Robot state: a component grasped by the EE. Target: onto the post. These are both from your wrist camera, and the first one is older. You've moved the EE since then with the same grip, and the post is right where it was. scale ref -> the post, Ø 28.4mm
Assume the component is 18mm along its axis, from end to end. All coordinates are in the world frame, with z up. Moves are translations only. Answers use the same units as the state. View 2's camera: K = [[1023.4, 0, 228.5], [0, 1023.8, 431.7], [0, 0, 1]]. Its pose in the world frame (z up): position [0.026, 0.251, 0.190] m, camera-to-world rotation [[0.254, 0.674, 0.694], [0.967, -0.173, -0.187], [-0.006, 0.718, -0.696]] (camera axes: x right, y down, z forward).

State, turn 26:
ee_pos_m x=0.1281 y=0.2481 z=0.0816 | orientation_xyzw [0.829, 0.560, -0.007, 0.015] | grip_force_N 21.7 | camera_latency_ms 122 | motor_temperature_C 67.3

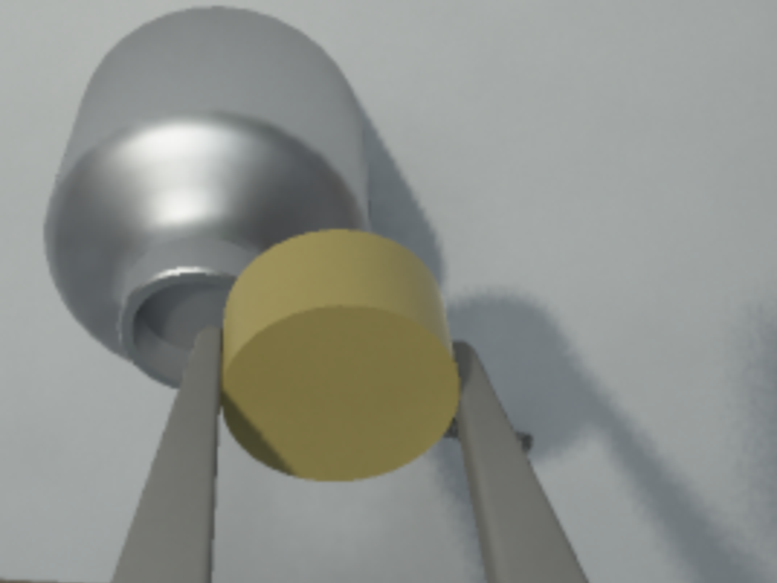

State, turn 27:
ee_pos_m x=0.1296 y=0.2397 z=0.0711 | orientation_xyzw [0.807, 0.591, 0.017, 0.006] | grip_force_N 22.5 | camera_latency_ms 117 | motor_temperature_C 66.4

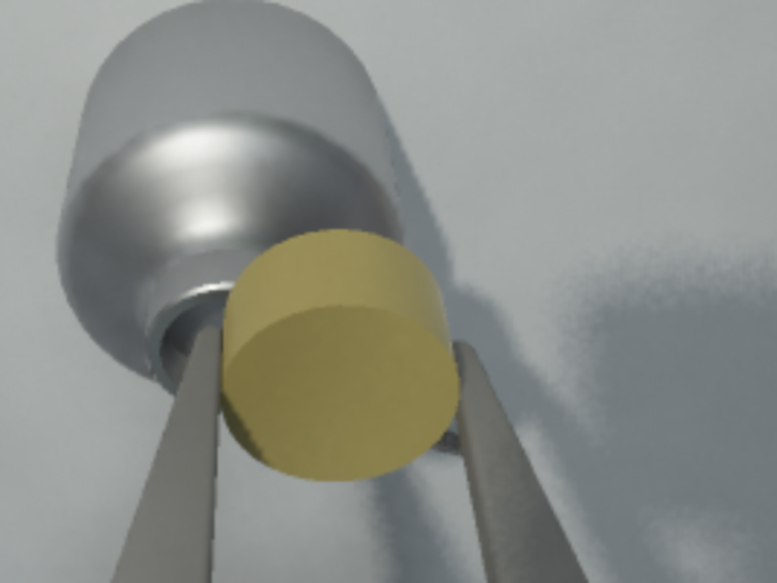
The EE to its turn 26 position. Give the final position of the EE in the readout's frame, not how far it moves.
x=0.1281 y=0.2481 z=0.0816
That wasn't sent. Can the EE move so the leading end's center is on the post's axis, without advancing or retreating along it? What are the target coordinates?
x=0.1338 y=0.2220 z=0.0711
